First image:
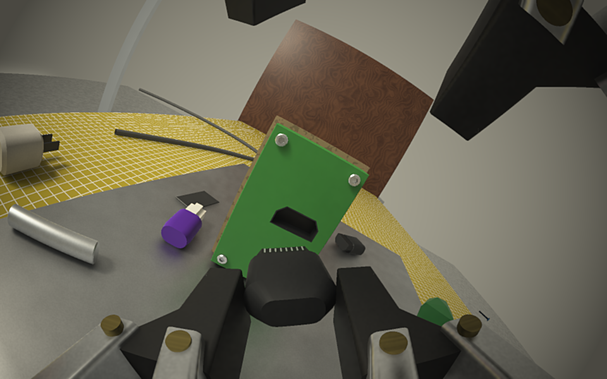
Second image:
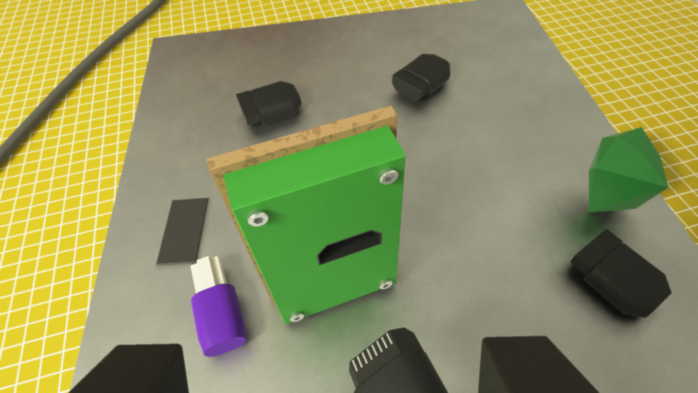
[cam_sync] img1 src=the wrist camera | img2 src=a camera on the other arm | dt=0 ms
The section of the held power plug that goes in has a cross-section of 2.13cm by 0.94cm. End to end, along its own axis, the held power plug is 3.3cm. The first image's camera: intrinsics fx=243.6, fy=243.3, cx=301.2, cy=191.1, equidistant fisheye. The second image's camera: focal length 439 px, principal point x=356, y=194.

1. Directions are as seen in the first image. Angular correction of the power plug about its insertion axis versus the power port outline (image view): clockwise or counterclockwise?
clockwise

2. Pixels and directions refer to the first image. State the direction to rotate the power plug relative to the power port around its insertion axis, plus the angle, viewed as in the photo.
clockwise, 30°

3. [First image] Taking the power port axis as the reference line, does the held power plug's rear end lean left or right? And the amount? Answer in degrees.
6 deg right

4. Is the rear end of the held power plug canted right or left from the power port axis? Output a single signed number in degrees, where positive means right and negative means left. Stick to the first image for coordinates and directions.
6

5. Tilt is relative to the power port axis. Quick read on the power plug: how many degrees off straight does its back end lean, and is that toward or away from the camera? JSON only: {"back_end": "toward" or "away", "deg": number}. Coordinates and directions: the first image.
{"back_end": "toward", "deg": 10}

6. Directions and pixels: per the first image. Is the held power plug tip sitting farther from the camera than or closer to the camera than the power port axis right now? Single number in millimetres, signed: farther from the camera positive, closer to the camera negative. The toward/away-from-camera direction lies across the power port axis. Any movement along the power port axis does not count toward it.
-0.9
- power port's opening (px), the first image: x=296, y=223
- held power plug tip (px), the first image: x=283, y=259
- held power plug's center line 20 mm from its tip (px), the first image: x=288, y=286
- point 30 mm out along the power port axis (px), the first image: x=295, y=255
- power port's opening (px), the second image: x=350, y=246
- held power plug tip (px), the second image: x=377, y=349
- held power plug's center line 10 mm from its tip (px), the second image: x=392, y=380
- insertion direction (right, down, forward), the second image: [-0.35, -0.74, 0.57]
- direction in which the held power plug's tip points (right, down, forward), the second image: [-0.36, -0.59, 0.72]
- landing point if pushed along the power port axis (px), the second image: x=338, y=251
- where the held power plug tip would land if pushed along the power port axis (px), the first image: x=287, y=221
